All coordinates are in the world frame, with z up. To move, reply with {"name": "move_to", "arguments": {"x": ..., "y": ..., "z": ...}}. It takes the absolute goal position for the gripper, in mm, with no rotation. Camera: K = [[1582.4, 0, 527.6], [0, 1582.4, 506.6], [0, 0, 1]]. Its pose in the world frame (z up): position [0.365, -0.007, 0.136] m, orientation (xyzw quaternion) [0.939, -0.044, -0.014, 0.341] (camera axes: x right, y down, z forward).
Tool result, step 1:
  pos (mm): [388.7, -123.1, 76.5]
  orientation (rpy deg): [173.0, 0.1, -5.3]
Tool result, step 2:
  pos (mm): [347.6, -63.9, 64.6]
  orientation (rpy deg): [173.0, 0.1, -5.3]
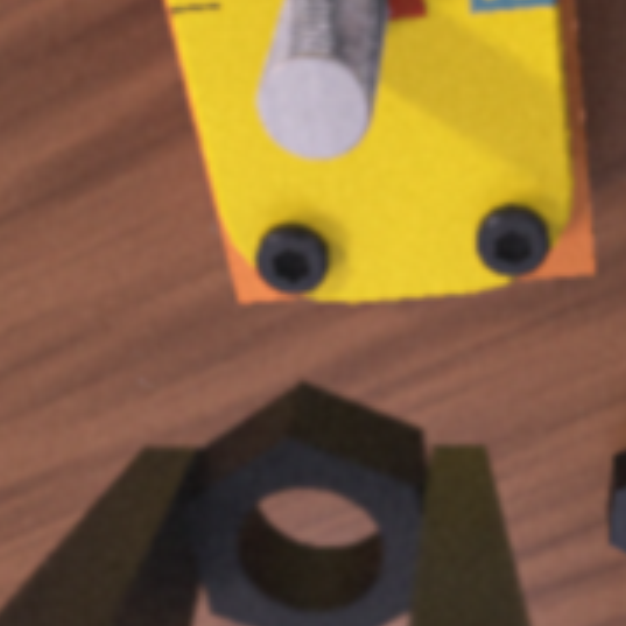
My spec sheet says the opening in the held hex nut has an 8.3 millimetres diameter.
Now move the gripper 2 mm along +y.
{"name": "move_to", "arguments": {"x": 347.6, "y": -61.9, "z": 64.6}}
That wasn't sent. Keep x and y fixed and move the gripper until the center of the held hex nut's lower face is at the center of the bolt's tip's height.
{"name": "move_to", "arguments": {"x": 347.6, "y": -63.9, "z": 37.2}}
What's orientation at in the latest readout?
[173.0, 0.1, -5.3]
